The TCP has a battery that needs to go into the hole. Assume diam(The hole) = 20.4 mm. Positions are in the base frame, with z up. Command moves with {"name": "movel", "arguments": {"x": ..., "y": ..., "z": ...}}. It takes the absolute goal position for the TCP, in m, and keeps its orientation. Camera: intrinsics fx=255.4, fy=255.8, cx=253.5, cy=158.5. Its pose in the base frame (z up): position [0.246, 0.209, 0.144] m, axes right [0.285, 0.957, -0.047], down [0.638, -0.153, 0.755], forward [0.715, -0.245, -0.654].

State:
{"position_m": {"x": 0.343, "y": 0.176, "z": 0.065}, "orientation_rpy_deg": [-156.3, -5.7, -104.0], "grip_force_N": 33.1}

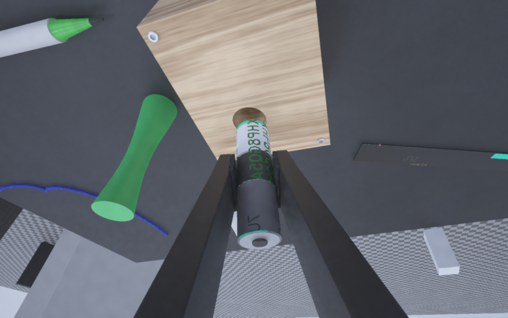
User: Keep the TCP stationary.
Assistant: {"name": "movel", "arguments": {"x": 0.343, "y": 0.176, "z": 0.065}}
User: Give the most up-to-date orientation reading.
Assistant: [-156.3, -5.7, -104.0]
